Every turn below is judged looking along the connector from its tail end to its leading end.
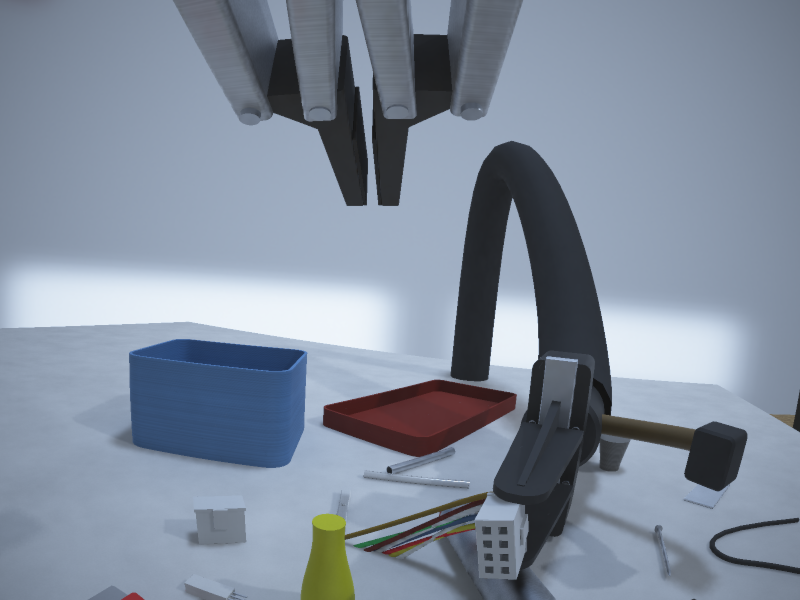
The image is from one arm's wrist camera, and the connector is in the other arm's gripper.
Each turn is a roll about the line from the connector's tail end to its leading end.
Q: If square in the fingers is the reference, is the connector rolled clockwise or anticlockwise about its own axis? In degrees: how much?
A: 12 deg clockwise
